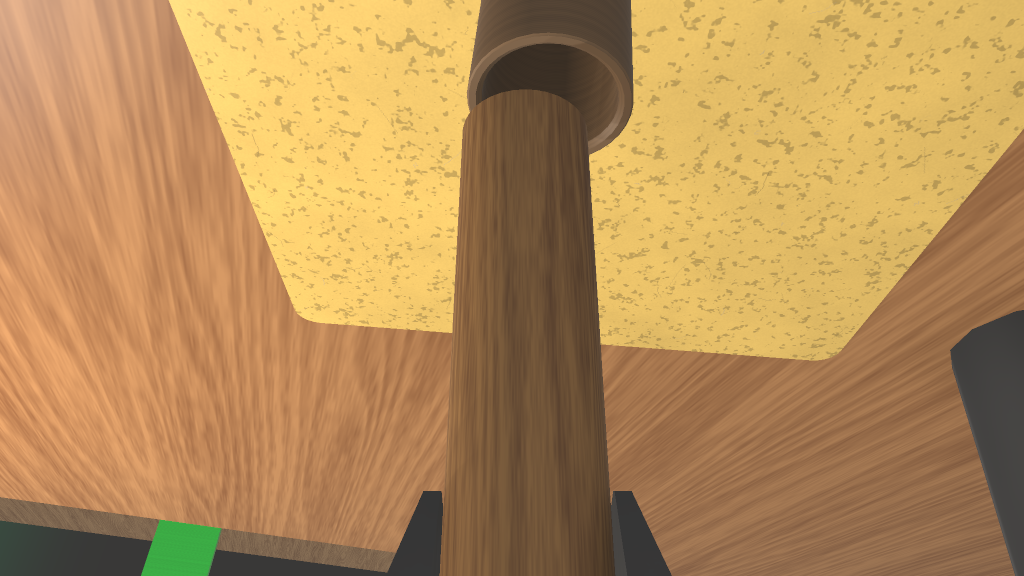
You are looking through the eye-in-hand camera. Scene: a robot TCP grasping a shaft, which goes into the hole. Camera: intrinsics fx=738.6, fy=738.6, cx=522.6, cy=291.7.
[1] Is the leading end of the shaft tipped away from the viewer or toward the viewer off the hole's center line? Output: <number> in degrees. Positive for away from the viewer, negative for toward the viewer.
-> -3

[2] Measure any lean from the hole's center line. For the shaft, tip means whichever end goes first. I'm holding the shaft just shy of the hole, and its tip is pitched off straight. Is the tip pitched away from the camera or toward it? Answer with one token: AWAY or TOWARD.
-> TOWARD

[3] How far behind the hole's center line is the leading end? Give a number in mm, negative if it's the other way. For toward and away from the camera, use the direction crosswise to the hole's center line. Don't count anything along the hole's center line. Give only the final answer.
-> 2

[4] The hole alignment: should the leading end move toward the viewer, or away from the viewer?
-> Toward
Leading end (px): (524, 135)
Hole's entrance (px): (549, 104)
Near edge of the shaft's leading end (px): (527, 89)
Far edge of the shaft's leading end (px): (522, 175)
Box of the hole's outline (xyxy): [481, 47, 618, 153]
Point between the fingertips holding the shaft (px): (527, 511)
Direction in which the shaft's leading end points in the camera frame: [0.00, -0.86, 0.51]
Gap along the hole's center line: 8 mm
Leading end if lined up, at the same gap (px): (548, 130)
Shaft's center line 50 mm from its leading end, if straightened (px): (506, 343)
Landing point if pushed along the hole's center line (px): (527, 109)
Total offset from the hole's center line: 5 mm
